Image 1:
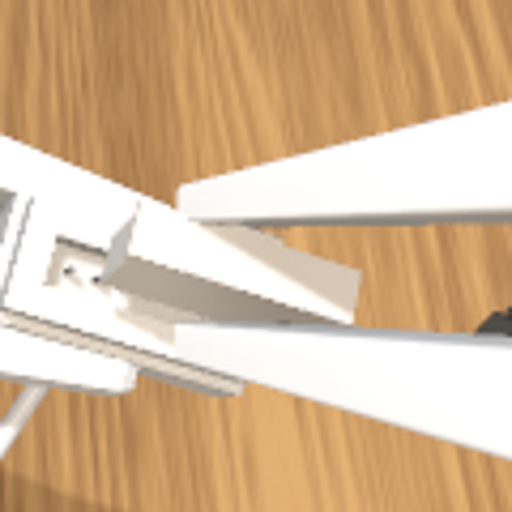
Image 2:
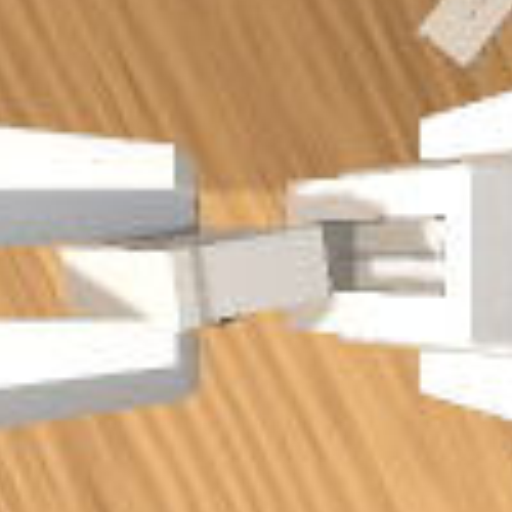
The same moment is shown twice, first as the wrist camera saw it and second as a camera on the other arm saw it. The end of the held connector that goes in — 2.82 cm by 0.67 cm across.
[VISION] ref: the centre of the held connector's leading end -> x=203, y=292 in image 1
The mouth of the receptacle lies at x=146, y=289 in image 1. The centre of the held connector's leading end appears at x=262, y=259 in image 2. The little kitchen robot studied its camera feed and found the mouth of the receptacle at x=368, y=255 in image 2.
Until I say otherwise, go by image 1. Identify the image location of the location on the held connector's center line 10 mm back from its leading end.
x=229, y=274
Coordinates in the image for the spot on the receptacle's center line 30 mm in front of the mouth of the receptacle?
x=215, y=268
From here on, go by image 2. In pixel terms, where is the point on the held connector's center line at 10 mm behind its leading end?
x=172, y=275
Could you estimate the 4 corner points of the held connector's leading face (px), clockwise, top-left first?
x=201, y=228, x=324, y=225, x=334, y=296, x=209, y=288
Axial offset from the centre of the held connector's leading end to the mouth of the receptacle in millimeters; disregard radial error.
9.2 mm
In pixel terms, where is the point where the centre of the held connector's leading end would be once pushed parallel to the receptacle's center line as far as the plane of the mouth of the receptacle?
x=342, y=259
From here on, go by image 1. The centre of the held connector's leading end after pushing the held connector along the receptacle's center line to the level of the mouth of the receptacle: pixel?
x=182, y=298
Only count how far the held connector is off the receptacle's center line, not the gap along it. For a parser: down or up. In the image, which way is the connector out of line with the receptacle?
down
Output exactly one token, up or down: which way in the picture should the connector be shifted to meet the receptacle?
up
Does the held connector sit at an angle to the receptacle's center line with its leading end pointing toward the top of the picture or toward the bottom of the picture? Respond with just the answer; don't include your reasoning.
down
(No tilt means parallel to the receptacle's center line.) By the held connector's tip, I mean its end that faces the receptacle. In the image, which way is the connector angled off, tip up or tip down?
Tip down
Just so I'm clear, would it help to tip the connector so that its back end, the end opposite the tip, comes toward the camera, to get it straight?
Yes
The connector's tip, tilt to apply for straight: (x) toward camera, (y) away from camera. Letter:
y
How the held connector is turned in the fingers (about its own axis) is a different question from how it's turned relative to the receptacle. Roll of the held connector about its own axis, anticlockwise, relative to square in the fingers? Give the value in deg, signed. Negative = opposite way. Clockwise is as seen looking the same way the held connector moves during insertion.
-17
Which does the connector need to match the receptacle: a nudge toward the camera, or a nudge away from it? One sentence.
It needs a nudge toward the camera.
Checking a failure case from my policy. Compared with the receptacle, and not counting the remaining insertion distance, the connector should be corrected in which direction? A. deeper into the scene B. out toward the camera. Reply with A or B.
B
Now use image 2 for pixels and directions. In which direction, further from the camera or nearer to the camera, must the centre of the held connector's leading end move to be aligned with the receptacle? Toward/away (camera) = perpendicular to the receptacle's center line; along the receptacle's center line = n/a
nearer
